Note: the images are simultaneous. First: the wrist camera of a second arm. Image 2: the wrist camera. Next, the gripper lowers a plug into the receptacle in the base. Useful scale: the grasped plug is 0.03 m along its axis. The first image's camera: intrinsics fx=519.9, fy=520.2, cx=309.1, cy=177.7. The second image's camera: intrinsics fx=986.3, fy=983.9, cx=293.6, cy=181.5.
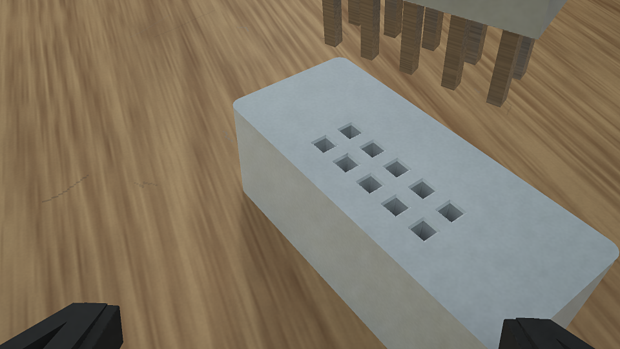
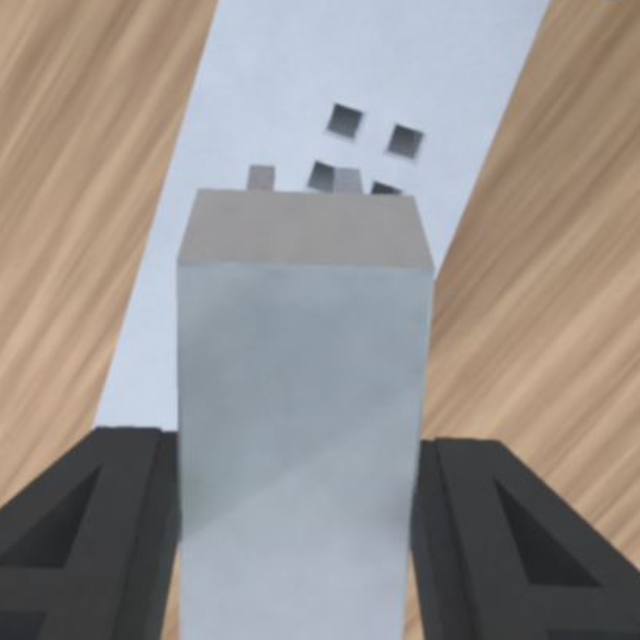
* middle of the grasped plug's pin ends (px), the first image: (419, 57)
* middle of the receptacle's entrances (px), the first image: (384, 175)
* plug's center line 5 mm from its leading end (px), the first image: (422, 33)
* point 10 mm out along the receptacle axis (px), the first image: (389, 141)
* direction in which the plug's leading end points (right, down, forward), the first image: [0.08, 0.66, 0.75]
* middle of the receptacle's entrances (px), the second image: (334, 244)
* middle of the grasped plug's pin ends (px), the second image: (298, 327)
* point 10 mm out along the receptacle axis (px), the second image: (328, 274)
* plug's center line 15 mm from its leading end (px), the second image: (297, 410)
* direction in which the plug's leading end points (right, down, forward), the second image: [0.01, -0.34, 0.94]
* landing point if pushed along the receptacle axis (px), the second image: (322, 224)
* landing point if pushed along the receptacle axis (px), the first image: (398, 176)
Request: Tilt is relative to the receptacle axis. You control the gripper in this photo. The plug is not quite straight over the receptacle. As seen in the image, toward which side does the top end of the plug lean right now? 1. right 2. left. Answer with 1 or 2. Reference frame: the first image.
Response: 2
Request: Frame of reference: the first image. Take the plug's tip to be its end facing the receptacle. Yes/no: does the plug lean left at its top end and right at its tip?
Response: yes
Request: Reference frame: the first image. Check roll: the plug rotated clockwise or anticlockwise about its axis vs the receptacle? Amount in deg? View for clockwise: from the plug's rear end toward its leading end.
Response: anticlockwise, 16°
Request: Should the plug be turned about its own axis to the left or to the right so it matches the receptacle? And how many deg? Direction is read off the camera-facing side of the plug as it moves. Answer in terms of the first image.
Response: left, 16°
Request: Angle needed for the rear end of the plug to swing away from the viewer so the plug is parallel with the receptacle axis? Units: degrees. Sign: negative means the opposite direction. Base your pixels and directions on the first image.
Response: 4
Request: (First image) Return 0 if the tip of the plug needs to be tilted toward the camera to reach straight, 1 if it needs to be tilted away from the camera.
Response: 0
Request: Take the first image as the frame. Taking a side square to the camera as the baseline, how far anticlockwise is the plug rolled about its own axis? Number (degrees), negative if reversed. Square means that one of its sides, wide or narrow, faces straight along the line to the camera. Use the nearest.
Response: -25
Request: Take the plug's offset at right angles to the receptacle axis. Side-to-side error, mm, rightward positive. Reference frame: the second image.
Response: -2.0 mm
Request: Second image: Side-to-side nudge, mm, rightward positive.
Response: 2.0 mm
